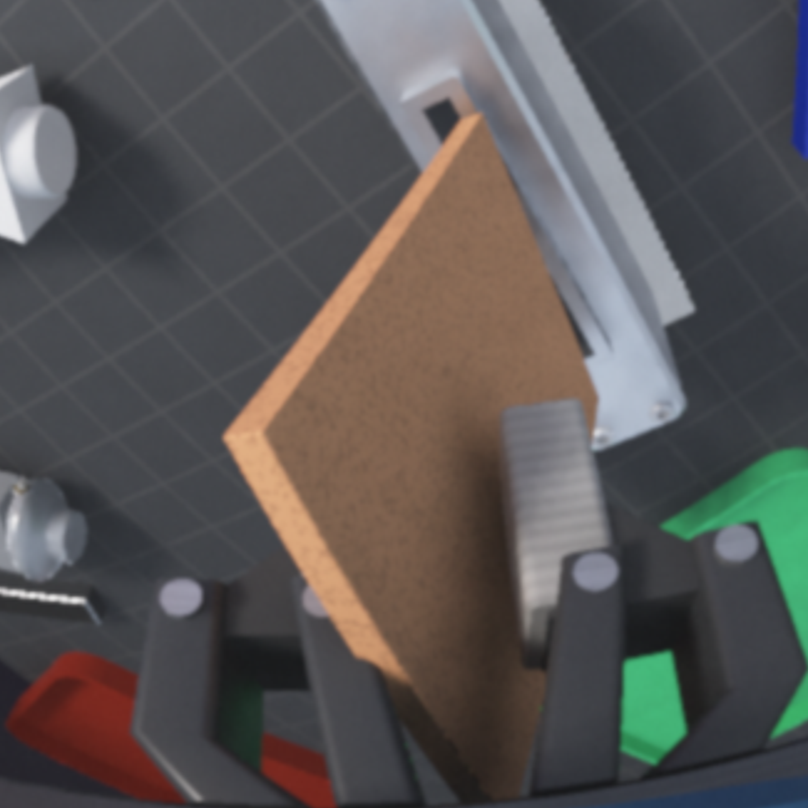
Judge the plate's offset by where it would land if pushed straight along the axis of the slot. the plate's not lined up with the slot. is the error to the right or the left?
to the right

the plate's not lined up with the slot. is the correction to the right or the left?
to the left

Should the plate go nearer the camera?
Yes

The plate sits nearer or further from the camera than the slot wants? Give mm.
Further, 2.6 mm.

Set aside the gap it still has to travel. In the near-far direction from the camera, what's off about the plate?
It's too far from the camera.

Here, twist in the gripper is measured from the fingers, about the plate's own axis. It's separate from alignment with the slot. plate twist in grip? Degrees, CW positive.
-17.7°

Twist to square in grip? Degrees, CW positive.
+17.7°

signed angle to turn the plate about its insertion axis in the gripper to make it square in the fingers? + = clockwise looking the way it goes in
+17.7°

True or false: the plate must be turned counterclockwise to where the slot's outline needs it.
True

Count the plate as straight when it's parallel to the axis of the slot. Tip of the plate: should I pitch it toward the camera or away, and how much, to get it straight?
Toward, 5.4°

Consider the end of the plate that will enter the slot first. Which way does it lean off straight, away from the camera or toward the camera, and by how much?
Away from the camera, 5.4°

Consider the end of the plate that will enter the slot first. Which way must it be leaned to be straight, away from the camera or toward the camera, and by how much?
Toward the camera, 5.4°

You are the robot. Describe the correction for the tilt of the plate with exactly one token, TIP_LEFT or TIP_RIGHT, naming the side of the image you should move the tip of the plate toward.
TIP_LEFT
